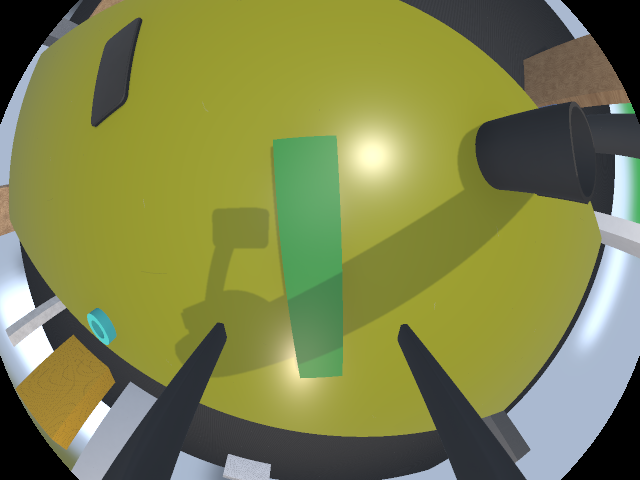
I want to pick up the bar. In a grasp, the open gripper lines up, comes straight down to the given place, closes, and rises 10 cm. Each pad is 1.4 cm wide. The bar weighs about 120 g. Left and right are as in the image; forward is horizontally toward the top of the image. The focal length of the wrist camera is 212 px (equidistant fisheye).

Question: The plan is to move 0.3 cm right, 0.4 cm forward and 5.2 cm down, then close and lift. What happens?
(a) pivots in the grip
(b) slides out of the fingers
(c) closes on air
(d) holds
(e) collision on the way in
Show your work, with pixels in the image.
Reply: Open fingertips: [250, 287] and [380, 288]
Their height above the table: 1.0 cm
Way in: clear.
The fingers overlap it by 0.5 cm from their tips.
Width at the pads: 4.3 cm
Once gripped, the pads press on it about 5° from head-on.
Weight: about 120 g
Center of mass: [313, 282], 0.5 cm horizontally from the middle of where it's gripped
The pads can hold that.
Answer: d

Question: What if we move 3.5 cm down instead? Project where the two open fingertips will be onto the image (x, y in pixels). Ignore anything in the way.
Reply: [241, 302] and [382, 303]

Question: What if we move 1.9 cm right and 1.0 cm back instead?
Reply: [257, 345] and [422, 339]
